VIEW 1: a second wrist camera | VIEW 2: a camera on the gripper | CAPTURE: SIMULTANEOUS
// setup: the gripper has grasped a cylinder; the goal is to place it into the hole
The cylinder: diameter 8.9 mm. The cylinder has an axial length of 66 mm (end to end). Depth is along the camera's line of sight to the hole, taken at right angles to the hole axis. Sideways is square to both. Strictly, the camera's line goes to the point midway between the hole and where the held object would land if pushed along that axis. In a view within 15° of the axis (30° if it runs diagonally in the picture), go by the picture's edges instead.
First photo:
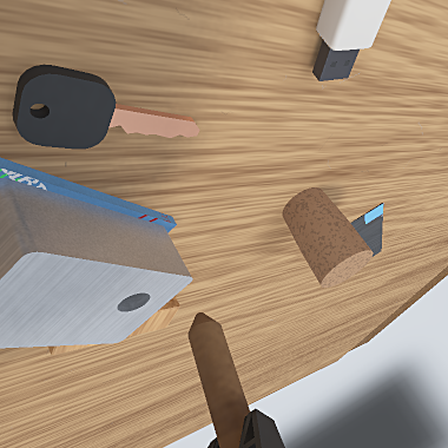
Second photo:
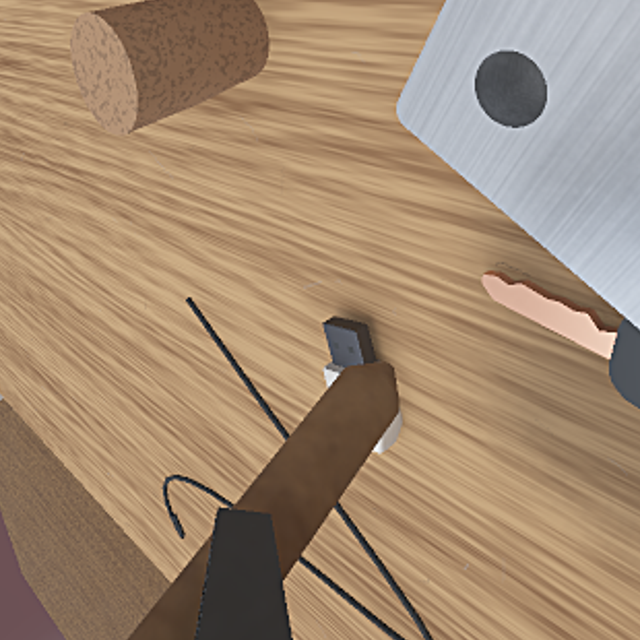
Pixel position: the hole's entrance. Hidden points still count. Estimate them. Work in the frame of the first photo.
[134, 302]

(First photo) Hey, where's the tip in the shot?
[199, 314]

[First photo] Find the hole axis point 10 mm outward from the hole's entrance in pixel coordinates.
[146, 327]

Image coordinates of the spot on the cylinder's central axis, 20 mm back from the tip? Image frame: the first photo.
[220, 380]

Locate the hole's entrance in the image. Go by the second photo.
[509, 89]

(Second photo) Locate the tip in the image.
[387, 368]

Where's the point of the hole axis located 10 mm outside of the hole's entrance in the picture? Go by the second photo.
[465, 110]

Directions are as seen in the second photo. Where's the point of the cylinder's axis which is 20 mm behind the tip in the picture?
[311, 470]

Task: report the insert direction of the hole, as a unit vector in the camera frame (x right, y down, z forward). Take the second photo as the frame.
[0.79, -0.34, 0.52]

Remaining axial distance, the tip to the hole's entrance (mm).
26 mm

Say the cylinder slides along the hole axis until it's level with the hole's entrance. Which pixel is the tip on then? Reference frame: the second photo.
[496, 290]

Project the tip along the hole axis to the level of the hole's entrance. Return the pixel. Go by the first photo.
[159, 240]

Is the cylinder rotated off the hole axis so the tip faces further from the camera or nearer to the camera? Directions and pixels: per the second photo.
further

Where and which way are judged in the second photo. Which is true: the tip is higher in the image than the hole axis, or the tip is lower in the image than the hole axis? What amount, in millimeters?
lower, 24 mm

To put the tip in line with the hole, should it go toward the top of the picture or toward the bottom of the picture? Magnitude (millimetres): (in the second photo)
up, 24 mm

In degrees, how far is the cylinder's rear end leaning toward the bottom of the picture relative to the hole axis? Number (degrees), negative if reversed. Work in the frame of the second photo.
12

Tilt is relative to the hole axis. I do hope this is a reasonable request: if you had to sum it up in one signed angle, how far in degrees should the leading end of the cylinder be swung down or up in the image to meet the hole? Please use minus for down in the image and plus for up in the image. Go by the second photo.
-12°

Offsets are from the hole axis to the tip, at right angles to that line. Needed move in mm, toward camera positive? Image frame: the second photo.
23 mm
